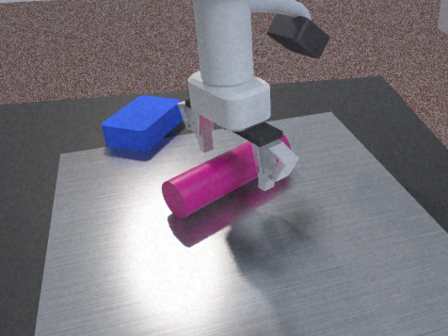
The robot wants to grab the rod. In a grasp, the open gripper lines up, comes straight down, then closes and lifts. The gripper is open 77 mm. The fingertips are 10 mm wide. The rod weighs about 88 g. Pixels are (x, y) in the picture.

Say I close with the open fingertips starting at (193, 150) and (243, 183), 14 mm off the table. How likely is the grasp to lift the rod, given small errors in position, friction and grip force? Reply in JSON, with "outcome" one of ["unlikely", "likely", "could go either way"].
{"outcome": "likely"}
